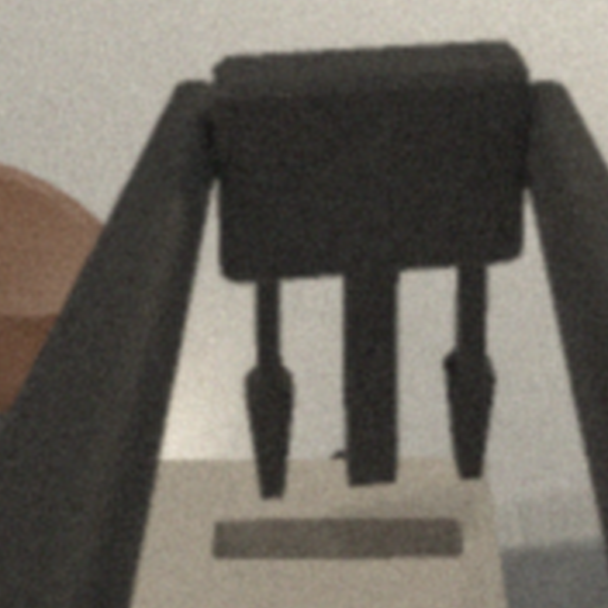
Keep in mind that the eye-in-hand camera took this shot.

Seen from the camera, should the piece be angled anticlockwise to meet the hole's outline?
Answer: No
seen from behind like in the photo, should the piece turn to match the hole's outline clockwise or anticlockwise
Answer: clockwise
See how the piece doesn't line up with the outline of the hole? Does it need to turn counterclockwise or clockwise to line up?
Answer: clockwise
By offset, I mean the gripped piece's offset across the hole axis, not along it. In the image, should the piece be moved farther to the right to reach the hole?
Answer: No
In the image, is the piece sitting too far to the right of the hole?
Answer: Yes
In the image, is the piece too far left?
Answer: No
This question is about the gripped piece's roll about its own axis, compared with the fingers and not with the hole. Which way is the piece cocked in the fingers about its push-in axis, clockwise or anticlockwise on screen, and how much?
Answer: anticlockwise, 7°
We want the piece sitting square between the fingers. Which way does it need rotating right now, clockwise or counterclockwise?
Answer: It needs rotating clockwise, by 7°.
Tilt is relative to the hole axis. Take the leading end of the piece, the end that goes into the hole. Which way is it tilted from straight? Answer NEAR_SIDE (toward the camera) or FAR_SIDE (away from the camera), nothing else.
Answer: FAR_SIDE
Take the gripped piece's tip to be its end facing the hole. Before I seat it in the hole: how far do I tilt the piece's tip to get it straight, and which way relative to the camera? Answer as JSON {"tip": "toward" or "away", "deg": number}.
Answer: {"tip": "toward", "deg": 2}
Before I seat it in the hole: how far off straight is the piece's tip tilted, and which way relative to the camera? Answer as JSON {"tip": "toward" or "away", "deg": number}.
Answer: {"tip": "away", "deg": 2}
